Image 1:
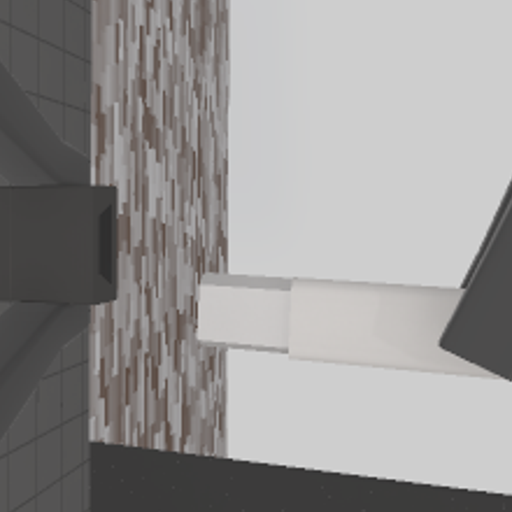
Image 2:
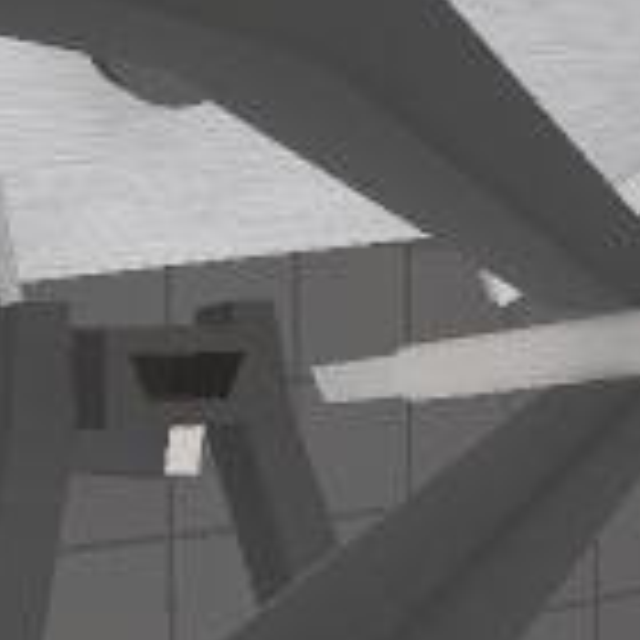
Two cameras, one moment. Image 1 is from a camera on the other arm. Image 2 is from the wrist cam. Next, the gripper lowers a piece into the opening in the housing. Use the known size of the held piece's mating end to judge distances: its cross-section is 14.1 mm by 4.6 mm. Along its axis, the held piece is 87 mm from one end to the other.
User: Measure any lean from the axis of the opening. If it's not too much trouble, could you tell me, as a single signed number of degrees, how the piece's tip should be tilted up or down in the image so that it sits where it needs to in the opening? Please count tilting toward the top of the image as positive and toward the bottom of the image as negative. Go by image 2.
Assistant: +7°
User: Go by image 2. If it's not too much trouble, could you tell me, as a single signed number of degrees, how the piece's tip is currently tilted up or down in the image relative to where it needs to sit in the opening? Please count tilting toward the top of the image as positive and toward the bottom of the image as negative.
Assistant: -7°
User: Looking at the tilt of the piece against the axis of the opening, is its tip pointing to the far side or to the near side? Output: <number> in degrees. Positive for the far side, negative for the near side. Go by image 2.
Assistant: -2
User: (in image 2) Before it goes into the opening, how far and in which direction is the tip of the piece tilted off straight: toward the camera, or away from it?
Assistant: 2° toward the camera
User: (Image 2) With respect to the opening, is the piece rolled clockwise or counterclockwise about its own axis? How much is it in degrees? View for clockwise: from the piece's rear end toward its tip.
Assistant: counterclockwise, 1°
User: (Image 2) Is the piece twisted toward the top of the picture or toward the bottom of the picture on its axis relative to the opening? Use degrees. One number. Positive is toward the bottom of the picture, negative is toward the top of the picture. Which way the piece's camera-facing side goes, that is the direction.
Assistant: 1
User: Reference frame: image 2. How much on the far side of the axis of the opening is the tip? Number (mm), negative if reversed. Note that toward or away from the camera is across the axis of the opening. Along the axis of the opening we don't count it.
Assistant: 12
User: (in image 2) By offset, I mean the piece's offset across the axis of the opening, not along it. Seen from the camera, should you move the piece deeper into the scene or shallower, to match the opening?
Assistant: Shallower
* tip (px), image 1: (199, 310)
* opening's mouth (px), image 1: (105, 244)
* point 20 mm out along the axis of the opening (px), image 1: (203, 245)
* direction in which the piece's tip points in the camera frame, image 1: [-0.95, -0.05, 0.30]
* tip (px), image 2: (354, 382)
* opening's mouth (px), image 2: (188, 377)
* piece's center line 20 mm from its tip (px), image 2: (459, 368)
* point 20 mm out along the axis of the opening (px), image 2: (274, 382)
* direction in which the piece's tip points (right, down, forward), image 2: [-0.76, 0.10, 0.64]
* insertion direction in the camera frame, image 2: [-0.73, -0.01, 0.68]
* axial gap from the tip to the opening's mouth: 19 mm
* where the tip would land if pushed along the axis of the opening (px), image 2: (270, 378)
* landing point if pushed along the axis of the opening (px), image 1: (104, 306)
